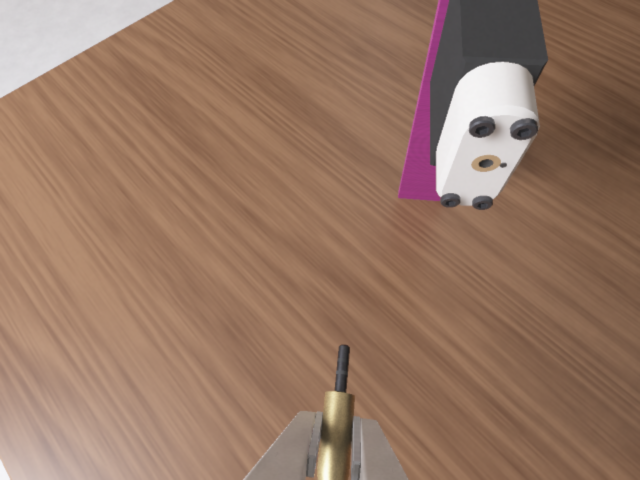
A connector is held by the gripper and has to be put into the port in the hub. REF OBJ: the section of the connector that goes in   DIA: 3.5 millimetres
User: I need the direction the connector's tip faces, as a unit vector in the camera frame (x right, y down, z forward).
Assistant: [0.12, -0.88, 0.46]
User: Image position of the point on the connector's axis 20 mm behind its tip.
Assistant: x=338, y=416
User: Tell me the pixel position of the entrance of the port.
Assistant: x=485, y=163
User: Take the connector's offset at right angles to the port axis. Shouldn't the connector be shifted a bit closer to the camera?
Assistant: Yes
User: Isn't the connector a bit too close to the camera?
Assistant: No
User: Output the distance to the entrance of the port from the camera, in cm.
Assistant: 13.0 cm
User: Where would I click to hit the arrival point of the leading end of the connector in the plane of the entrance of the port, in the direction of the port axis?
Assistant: x=358, y=202
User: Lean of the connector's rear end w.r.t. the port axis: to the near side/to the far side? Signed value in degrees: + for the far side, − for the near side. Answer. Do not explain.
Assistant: -1
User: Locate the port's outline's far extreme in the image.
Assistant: x=484, y=167
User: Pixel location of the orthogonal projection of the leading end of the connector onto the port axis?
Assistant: x=498, y=337
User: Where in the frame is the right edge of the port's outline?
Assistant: x=493, y=163
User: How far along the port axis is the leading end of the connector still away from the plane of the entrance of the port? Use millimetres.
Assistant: 51 mm
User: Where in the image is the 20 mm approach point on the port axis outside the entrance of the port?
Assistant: x=490, y=223
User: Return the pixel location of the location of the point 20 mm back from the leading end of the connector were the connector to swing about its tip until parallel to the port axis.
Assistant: x=337, y=416
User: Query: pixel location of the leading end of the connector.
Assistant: x=344, y=345
